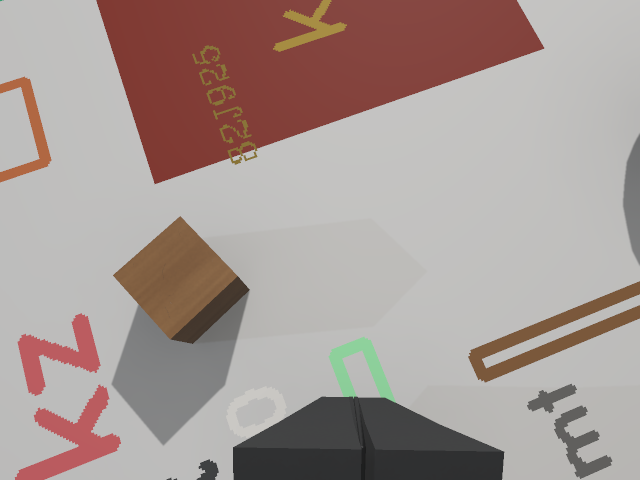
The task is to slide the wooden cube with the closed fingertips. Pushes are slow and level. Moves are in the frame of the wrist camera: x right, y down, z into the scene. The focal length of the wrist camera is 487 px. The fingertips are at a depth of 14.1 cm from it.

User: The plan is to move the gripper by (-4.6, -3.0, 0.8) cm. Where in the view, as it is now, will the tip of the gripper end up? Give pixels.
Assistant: (200, 314)

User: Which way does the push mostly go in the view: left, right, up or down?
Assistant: left

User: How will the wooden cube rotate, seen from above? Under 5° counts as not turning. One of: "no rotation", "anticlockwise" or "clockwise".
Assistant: clockwise

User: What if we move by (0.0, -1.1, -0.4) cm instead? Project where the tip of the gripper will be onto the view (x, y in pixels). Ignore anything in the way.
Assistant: (353, 390)
